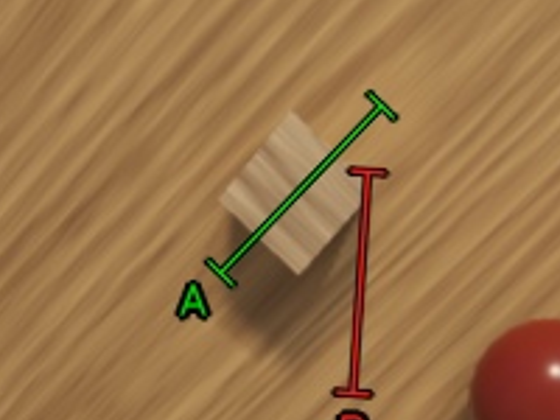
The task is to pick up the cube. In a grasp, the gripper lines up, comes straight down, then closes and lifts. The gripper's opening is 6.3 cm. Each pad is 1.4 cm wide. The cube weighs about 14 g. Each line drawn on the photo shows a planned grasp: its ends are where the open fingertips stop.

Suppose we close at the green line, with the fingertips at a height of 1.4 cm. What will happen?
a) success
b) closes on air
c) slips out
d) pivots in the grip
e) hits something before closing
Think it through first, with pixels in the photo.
Open fingertips: (220, 273) and (381, 105)
Way in: clear.
The fingers overlap it by 1.5 cm from their tips.
Width at the pads: 2.9 cm
Once gripped, the pads press on it head-on.
Weight: about 14 g
Center of mass: (297, 193), 0.0 cm horizontally from the middle of where it's gripped
The pads can hold that.
Answer: a
